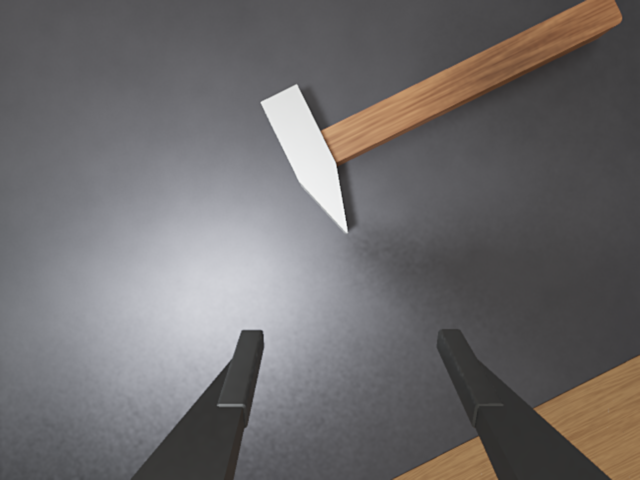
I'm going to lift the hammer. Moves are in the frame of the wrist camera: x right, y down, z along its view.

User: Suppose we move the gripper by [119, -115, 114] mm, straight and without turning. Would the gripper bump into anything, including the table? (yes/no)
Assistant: no
